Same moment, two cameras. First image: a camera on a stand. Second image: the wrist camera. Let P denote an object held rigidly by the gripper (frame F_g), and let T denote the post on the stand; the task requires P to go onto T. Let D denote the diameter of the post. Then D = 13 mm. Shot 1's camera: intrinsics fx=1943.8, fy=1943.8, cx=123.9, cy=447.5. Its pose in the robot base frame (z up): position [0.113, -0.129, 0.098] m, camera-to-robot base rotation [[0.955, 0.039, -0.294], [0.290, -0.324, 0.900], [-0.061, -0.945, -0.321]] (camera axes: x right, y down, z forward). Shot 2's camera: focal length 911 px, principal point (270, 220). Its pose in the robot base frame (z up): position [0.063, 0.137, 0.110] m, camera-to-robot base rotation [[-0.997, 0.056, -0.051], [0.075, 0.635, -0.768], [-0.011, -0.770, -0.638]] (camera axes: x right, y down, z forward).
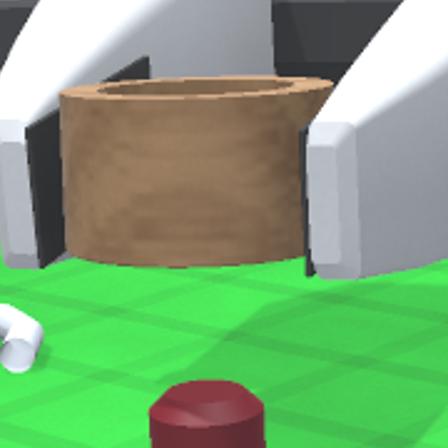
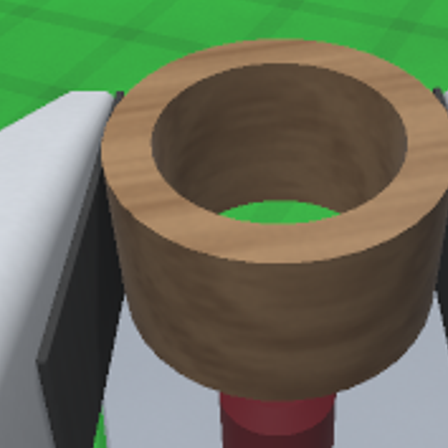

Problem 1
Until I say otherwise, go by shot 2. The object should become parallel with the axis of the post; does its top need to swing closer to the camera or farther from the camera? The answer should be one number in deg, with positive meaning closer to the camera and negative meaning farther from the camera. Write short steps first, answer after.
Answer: Bottom at (279, 275)
10 mm back along its center line: (279, 198)
If it were straight, that would be at (279, 193)
The difference has a component of 5.0 px closer to the camera
At about 6.94 px/mm, that's 5.0 / 6.94 = 0.7 mm
Its top leans asin(0.7 / 10) = 4° that way, so its bottom points farther from the camera
Answer: -4
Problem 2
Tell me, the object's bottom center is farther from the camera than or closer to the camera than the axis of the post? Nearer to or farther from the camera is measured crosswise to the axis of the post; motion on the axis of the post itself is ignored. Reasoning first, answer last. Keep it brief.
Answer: Shot 2: bottom at (279, 275), post at (277, 375)
Shot 1: bottom at (199, 245), post at (205, 391)
Let g be the gap along the axis, d the offset away from shot 2's camera, and s the offset to the right in shot 2
s ≈ 0.3 mm
In shot 2 it looks 9.5 mm out along the axis: 0.65 g + 0.76 d = 9.5
In shot 1 it looks 15.9 mm out along the axis: 0.96 g - 0.28 d + 0.1 s = 15.9
Solving: g = 16.1 mm, d = -1.3 mm
Answer: closer
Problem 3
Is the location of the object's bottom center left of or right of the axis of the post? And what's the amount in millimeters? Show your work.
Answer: Bottom at (279, 275), post at (277, 375)
Gap along the axis ≈ 16.2 mm
Pushed straight on, it lands at (280, 385)
Its miss has a component of 2.9 px right
Scale that way ≈ 9.24 px/mm
Offset = 2.9 / 9.24 = 0.3 mm
Answer: right, 0.3 mm
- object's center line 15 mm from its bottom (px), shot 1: (196, 107)
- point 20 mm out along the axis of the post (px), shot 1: (196, 214)
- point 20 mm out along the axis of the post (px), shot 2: (275, 236)
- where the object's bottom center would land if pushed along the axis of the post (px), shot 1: (206, 387)
